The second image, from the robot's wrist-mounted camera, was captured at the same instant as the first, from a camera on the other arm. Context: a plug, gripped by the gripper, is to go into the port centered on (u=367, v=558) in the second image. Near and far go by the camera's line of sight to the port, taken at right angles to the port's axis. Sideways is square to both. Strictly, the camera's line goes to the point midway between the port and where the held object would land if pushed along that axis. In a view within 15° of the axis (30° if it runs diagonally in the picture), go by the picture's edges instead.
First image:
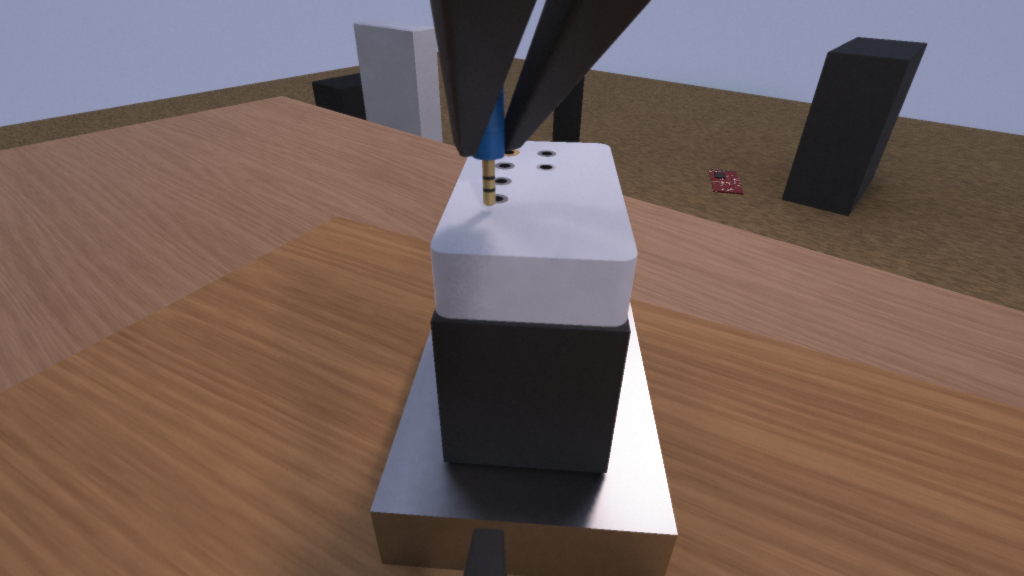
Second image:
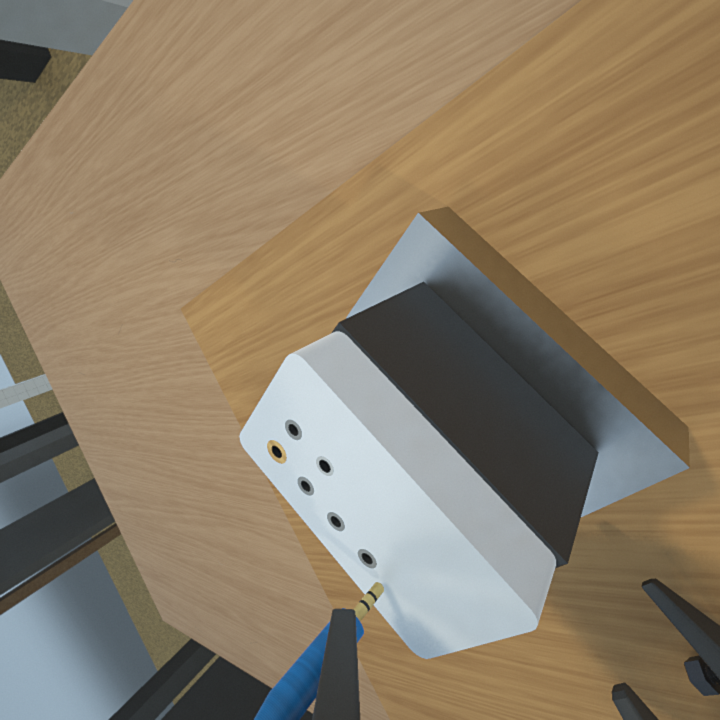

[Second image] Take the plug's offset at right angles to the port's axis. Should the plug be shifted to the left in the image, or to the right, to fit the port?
It should be shifted to the left.
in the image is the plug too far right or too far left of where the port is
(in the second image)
too far right
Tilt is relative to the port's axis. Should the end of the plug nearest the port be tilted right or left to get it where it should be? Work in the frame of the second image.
left
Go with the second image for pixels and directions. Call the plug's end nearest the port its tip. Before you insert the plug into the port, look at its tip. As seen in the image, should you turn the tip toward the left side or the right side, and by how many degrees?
The left side, 3 degrees
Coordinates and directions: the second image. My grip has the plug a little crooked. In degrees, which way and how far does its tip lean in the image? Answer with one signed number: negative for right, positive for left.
-3°
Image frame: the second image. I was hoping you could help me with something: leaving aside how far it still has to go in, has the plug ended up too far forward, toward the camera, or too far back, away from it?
back
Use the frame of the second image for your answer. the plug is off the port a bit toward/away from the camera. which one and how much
away, 3.0 mm
